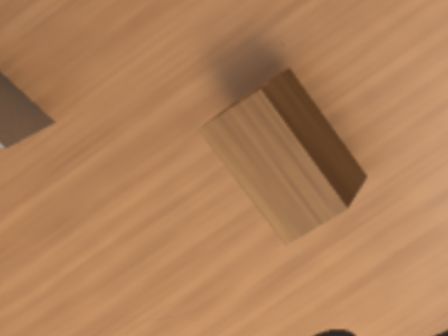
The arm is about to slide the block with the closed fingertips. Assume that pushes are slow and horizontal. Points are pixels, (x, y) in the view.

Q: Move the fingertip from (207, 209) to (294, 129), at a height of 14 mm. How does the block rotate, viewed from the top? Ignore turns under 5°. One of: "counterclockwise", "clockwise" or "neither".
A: clockwise
